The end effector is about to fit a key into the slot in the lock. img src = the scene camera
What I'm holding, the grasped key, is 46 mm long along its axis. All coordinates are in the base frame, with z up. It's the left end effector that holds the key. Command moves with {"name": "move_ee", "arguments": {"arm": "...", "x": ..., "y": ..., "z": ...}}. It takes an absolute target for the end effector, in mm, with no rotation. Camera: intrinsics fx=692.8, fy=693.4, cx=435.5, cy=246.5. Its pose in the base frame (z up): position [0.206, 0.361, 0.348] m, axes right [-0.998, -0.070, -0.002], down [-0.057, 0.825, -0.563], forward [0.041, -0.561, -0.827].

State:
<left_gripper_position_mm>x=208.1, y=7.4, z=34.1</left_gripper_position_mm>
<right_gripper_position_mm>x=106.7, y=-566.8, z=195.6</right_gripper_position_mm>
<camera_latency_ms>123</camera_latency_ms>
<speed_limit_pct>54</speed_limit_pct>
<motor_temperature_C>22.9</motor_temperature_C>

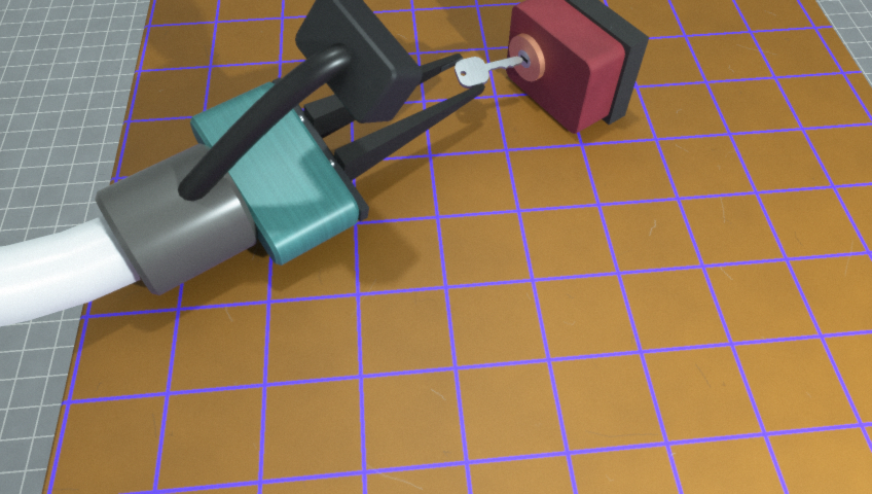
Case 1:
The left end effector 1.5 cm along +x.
{"name": "move_ee", "arguments": {"arm": "left", "x": 223.1, "y": 7.4, "z": 34.1}}

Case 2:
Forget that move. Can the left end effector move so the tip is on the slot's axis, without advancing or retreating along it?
{"name": "move_ee", "arguments": {"arm": "left", "x": 208.0, "y": 7.5, "z": 34.3}}
